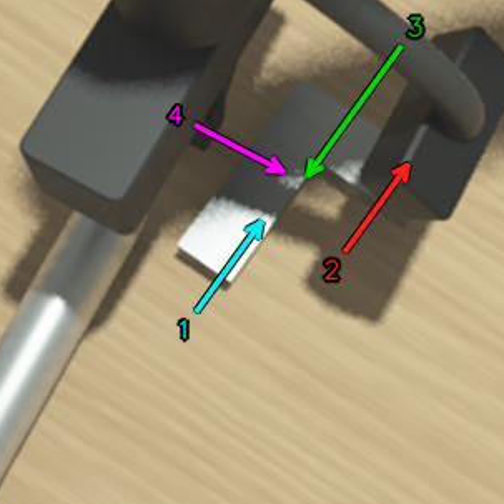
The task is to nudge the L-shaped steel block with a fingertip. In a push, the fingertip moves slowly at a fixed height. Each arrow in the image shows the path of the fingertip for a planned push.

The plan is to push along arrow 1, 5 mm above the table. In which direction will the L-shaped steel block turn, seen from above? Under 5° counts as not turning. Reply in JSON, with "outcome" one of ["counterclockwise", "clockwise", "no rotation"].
{"outcome": "no rotation"}
